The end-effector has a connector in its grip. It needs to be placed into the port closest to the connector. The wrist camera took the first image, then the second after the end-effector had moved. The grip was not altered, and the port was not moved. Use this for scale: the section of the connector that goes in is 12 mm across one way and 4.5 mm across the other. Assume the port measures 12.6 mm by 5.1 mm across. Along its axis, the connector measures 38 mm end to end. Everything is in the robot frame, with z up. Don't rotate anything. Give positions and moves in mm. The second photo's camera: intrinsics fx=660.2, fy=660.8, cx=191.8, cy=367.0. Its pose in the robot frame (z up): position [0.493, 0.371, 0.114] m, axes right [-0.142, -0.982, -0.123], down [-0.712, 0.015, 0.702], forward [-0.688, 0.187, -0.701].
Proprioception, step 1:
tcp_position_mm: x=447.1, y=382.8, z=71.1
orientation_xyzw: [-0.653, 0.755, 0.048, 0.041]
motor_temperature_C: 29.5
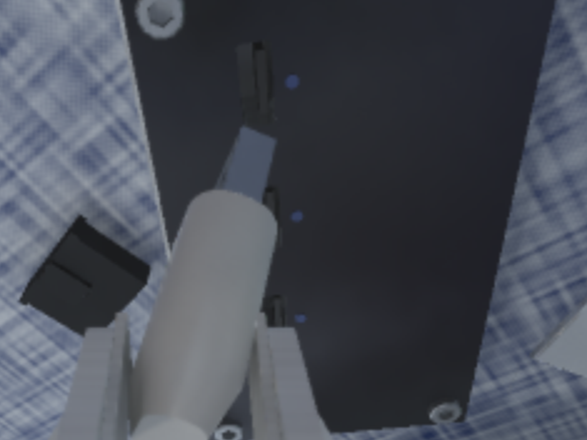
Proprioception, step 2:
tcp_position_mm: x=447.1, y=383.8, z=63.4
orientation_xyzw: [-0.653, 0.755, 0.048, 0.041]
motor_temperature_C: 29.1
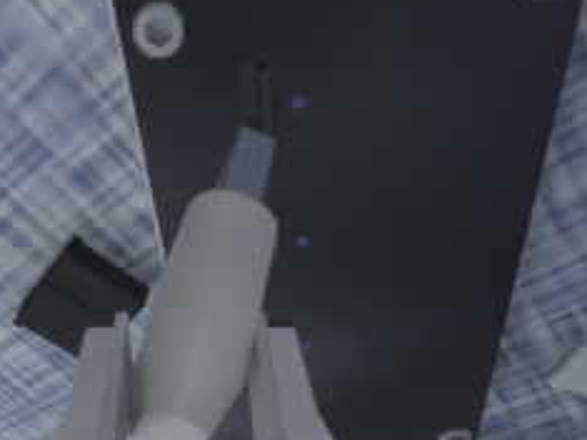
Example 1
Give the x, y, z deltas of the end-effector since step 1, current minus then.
x=0.0, y=1.0, z=-7.7

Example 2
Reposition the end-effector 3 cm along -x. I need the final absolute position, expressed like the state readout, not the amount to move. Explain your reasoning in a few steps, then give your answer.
Now at x=447.1, y=383.8, z=63.4
Move by x=-30.0, y=0.0, z=0.0
x: 447.1 - 30.0 = 417.1
y: 383.8 + 0.0 = 383.8
z: 63.4 + 0.0 = 63.4
Final answer: x=417.1, y=383.8, z=63.4
